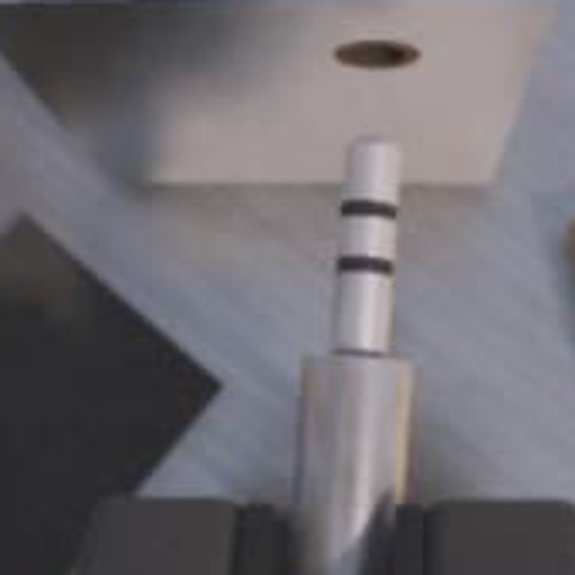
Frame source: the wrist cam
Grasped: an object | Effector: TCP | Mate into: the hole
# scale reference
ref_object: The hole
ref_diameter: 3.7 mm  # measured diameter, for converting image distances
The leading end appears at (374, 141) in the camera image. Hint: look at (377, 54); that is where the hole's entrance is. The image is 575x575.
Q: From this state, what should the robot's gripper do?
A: Tilt the object's rear end 4° right, pivoting on its leading end. Shift the object 2 mm to the near side. Then push it straight in.

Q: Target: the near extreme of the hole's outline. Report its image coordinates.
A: (377, 45)

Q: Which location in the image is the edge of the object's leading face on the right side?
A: (393, 143)

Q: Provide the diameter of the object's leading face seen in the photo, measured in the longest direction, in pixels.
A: 38 px

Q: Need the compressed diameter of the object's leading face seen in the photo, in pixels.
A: 10 px

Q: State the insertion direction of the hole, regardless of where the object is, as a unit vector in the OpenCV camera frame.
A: [0.00, -0.99, 0.12]

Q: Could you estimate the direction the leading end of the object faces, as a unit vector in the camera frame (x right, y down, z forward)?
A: [0.06, -0.99, 0.12]

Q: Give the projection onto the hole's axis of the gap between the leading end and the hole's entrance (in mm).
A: 5 mm

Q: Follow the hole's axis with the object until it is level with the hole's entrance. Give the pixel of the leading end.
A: (375, 65)
